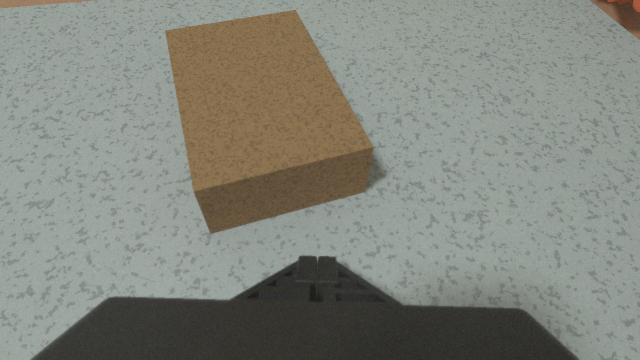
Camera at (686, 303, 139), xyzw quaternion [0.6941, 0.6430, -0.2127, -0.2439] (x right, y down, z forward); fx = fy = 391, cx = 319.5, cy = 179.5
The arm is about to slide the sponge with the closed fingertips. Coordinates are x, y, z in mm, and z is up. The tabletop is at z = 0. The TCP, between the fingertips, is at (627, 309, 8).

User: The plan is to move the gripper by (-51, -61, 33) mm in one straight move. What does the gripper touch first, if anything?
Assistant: The sponge
